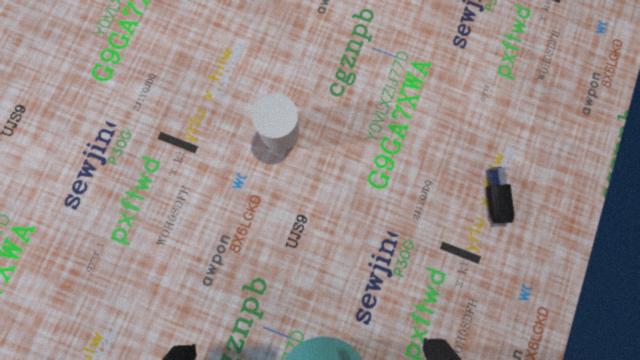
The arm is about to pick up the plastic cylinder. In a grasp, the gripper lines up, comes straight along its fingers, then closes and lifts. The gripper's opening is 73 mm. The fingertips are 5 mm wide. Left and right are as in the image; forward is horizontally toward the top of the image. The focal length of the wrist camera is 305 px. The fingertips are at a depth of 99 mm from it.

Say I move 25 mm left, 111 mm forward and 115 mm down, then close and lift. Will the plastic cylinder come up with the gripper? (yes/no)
yes

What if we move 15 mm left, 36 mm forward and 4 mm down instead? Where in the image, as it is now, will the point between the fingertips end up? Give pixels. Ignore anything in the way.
[267, 233]

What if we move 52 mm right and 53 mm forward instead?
[460, 184]

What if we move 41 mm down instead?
[310, 308]

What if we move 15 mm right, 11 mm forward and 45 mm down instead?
[342, 282]

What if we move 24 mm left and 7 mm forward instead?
[236, 325]
